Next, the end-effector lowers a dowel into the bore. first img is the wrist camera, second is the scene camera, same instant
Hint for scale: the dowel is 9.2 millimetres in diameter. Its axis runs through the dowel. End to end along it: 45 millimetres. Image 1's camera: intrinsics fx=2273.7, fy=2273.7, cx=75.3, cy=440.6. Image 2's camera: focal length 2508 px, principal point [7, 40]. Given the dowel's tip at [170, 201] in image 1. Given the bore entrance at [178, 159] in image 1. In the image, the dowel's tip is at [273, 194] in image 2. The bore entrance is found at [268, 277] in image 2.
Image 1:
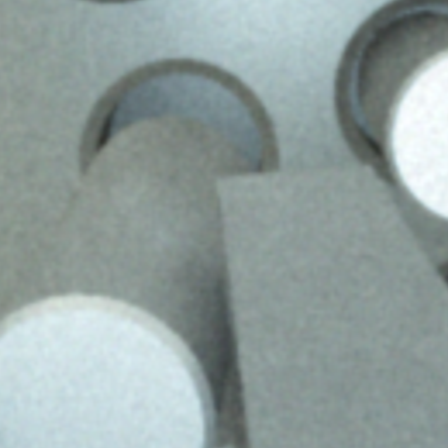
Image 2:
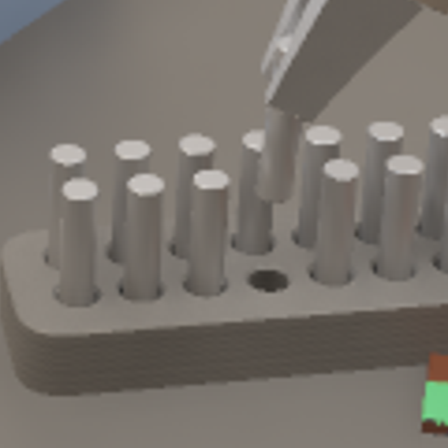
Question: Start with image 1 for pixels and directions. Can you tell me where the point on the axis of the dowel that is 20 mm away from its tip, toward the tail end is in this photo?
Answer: [139, 279]
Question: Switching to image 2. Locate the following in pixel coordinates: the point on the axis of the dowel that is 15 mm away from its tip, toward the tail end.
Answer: [281, 144]
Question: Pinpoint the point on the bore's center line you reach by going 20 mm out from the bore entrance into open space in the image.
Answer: [273, 212]
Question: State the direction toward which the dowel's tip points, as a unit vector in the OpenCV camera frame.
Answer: [-0.07, 0.86, 0.51]
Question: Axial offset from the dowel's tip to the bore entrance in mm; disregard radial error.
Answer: 25 mm
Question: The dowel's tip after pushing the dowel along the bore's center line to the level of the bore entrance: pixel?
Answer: [267, 276]
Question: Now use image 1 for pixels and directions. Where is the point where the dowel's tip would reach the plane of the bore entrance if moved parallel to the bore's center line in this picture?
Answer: [188, 154]
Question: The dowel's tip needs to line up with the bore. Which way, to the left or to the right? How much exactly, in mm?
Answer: Left, 1 mm
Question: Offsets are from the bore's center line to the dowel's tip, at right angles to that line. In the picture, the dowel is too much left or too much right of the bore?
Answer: Too much right
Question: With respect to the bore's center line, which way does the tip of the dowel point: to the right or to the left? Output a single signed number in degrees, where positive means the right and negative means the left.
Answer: +1.3
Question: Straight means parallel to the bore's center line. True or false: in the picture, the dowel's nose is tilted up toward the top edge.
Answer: True
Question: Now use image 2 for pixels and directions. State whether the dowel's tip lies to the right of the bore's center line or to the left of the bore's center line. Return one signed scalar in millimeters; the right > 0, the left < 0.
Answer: 0
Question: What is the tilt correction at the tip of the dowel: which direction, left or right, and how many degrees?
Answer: Right, 3.3°
